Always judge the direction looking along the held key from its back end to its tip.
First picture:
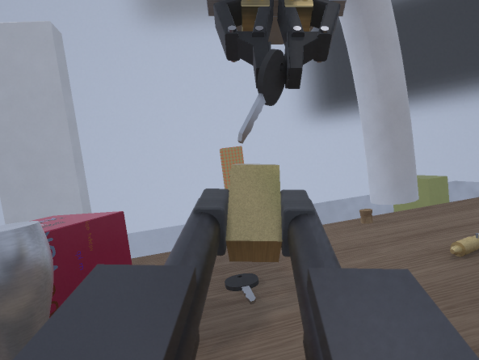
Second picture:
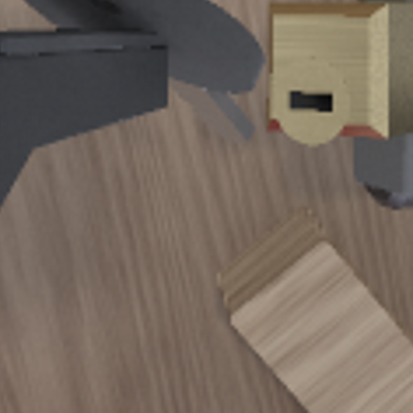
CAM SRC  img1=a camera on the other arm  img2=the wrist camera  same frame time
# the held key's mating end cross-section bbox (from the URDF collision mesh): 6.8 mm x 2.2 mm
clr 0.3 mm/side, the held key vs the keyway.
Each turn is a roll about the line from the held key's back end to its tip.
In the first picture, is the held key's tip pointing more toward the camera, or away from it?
toward
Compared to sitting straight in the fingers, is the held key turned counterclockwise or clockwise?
clockwise
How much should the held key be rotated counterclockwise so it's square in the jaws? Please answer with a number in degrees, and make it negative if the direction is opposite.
17
